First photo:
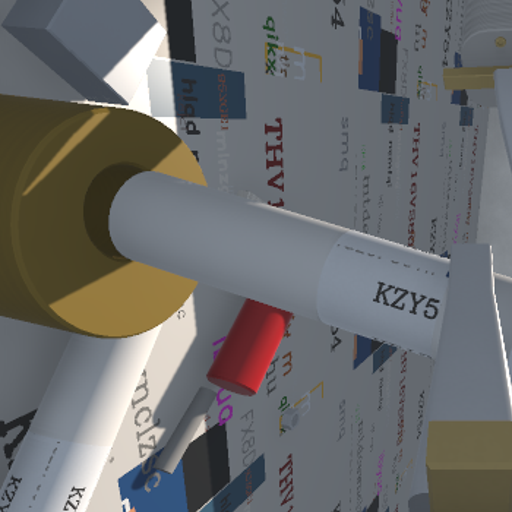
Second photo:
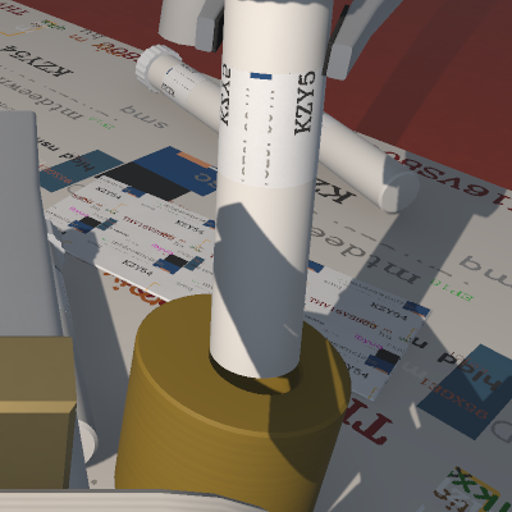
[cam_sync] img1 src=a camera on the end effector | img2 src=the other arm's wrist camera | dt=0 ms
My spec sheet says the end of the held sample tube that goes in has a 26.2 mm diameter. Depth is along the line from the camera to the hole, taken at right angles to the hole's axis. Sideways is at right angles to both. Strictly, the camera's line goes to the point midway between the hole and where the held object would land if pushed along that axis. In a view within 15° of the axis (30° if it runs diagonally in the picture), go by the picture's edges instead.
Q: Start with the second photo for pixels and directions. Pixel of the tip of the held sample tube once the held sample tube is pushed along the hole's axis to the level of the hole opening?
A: [251, 363]
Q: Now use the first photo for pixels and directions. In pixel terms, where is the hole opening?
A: [130, 213]
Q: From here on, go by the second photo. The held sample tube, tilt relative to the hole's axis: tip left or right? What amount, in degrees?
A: right, 8 degrees
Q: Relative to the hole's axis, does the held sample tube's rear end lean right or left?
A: left
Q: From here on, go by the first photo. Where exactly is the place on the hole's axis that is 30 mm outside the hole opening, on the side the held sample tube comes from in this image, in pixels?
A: [220, 228]
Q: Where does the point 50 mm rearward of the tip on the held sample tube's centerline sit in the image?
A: [302, 265]
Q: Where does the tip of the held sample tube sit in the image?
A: [145, 216]
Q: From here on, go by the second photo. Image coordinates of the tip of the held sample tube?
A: [253, 353]
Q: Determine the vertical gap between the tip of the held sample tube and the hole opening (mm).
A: 3.7 mm
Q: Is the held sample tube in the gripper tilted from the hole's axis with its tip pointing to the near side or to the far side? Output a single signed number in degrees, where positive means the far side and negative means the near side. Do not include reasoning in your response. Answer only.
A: -2
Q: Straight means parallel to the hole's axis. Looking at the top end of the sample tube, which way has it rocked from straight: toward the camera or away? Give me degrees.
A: Away from the camera, 2°
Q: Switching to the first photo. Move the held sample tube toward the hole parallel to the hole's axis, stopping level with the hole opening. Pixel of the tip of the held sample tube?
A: [134, 214]
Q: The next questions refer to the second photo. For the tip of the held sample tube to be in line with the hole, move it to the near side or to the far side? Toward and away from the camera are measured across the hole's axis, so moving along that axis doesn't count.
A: far side
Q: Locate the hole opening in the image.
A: [255, 362]
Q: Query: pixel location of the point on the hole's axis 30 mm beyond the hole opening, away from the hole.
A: [275, 282]
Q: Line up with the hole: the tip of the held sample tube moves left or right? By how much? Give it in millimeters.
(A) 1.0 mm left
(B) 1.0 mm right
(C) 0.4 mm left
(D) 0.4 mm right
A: B
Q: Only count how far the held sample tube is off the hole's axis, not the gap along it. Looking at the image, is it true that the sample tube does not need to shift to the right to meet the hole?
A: No
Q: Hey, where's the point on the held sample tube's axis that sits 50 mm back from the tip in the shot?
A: [264, 206]
